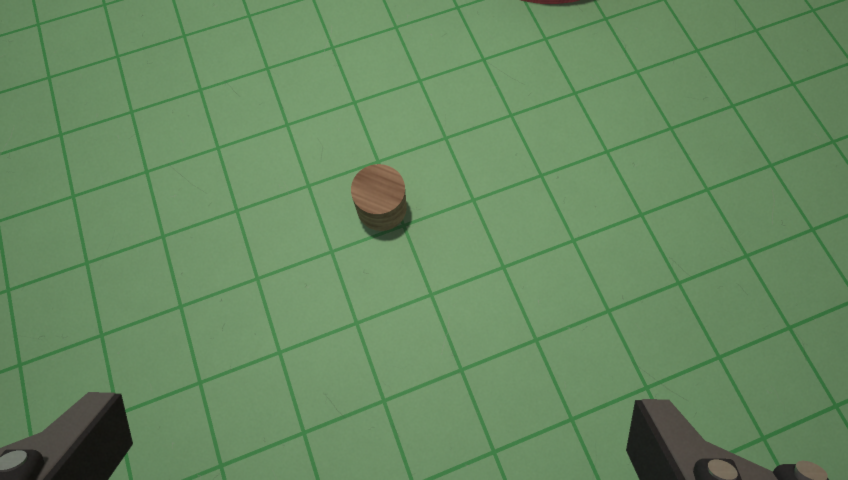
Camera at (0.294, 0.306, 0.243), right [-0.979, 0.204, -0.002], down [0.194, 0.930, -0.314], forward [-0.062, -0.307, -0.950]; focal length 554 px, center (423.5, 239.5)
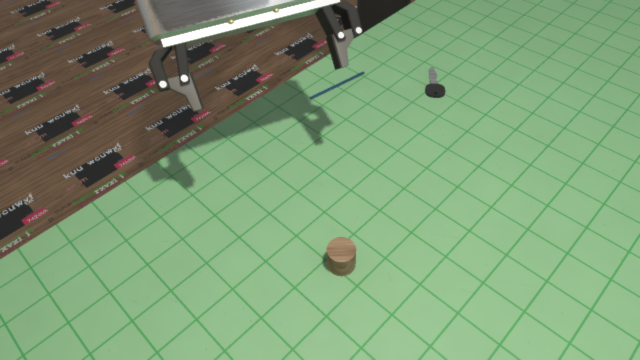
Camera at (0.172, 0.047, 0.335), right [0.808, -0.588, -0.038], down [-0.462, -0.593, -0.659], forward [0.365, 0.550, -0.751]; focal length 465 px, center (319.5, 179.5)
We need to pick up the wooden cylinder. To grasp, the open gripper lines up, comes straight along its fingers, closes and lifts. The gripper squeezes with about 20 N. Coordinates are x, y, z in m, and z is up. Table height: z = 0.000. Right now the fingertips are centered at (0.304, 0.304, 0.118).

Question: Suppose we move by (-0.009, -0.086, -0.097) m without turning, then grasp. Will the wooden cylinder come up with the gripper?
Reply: No.

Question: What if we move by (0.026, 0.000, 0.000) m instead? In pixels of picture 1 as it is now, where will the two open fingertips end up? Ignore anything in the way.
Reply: (4, 444) and (512, 451)

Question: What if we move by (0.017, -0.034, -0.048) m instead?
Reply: (148, 319) and (491, 323)

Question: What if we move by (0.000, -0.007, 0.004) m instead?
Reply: (118, 383) and (624, 389)

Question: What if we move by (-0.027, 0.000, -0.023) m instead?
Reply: (279, 396) and (700, 401)

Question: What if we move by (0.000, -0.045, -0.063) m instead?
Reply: (214, 287) and (525, 291)

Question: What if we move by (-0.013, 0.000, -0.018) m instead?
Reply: (220, 407) and (656, 413)
